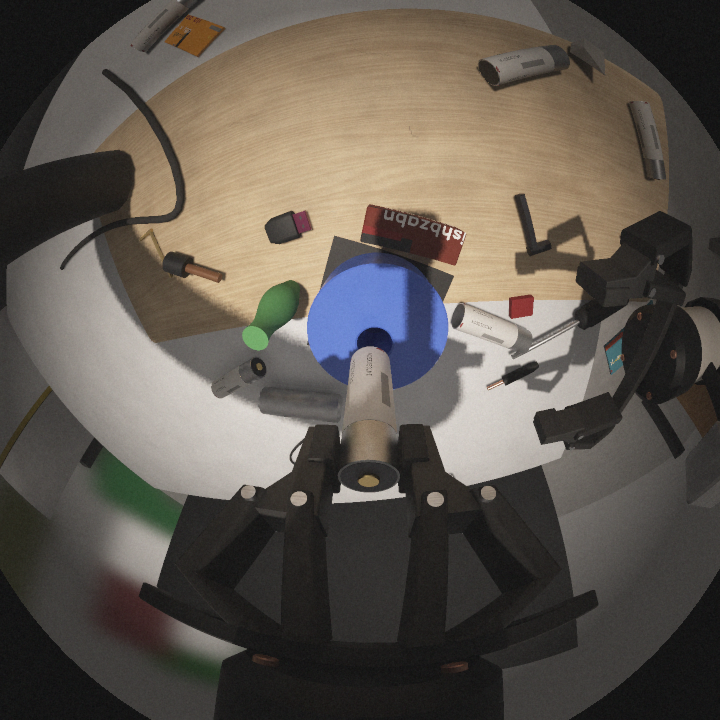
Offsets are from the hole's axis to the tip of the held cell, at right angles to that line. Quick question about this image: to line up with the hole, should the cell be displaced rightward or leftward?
It should be displaced rightward.
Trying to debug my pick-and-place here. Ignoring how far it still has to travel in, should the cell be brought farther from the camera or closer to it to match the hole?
Farther
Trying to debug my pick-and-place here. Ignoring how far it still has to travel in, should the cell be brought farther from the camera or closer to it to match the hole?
Farther
